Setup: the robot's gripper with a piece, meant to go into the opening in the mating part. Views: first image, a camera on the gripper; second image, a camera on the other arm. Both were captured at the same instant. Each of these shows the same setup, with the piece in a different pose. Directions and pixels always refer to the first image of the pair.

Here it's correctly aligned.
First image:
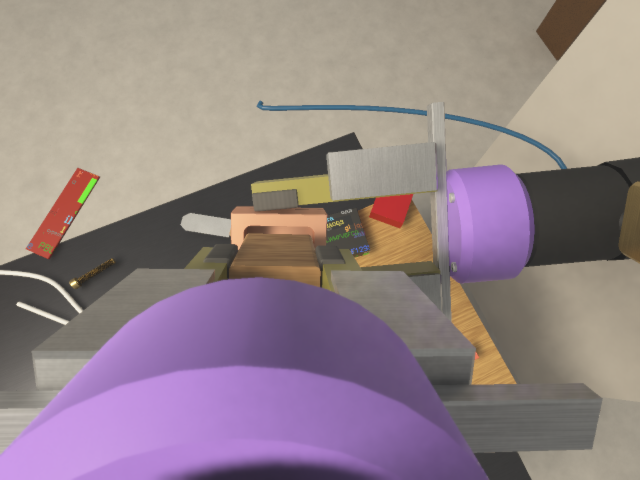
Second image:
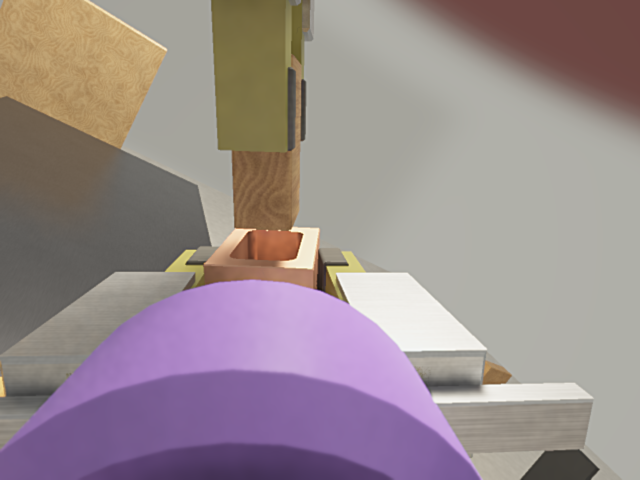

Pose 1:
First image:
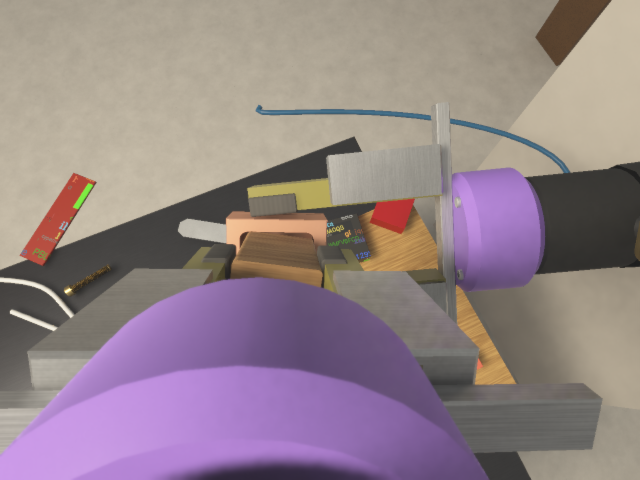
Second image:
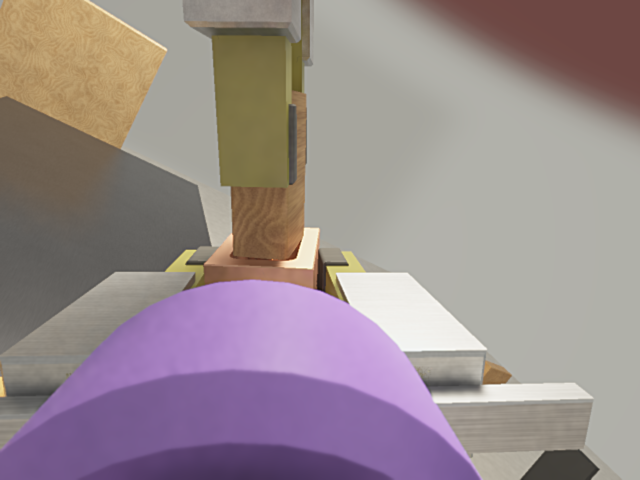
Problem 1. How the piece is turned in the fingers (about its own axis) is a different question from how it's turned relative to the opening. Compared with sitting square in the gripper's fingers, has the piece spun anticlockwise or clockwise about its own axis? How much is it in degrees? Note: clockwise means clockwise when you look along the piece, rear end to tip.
clockwise, 7 deg

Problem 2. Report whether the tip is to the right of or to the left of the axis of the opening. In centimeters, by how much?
right, 0.08 cm

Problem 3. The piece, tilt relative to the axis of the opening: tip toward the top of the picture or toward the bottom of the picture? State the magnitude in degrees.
0 deg

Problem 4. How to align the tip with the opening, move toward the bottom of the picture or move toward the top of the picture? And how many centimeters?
down, 0.07 cm

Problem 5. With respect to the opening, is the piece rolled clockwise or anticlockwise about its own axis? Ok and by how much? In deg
clockwise, 7 deg

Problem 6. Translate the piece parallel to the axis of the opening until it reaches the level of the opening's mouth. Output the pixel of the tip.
[278, 254]
